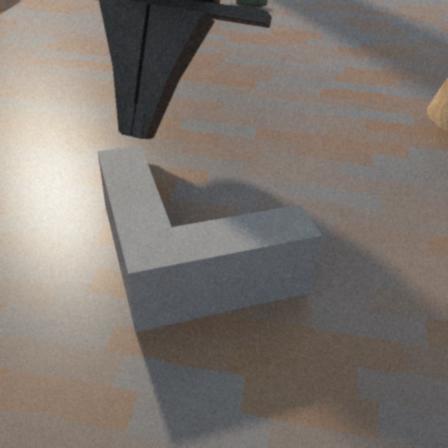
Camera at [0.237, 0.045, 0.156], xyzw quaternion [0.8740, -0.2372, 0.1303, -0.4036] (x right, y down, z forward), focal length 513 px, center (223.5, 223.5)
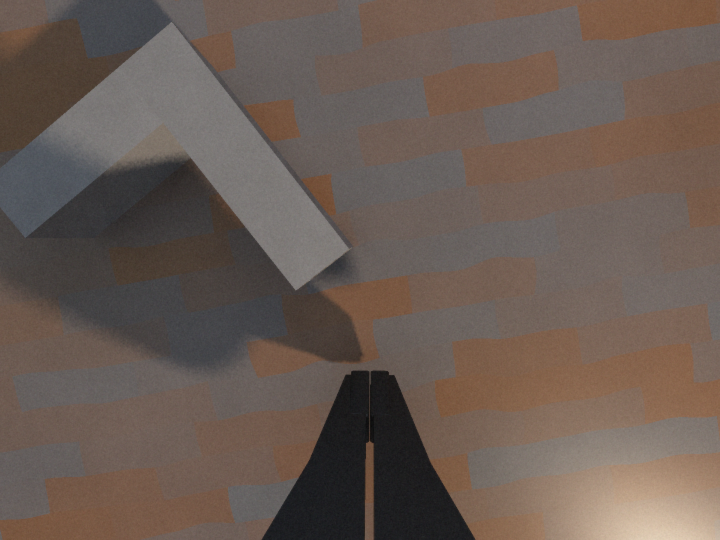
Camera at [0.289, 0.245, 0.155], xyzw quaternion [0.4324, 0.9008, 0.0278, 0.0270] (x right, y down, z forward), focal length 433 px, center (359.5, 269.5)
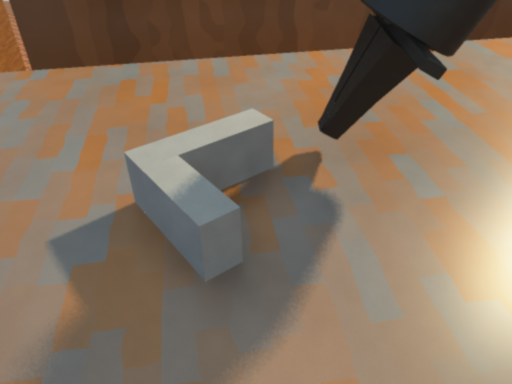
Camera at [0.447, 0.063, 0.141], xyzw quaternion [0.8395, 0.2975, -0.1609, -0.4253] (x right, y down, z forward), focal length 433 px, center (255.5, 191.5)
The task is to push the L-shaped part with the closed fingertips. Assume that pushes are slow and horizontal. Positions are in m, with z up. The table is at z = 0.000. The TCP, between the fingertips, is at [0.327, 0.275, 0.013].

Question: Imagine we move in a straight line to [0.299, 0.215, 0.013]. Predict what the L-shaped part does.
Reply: It slides, and turns counterclockwise by about 10° (seen from above).

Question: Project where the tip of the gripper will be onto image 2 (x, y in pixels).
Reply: [279, 207]

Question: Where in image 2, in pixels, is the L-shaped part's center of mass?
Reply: [192, 165]

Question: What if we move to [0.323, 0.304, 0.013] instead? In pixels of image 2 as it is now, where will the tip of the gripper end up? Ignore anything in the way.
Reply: [444, 426]

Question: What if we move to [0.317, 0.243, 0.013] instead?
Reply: [312, 299]

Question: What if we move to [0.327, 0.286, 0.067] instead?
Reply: [408, 501]
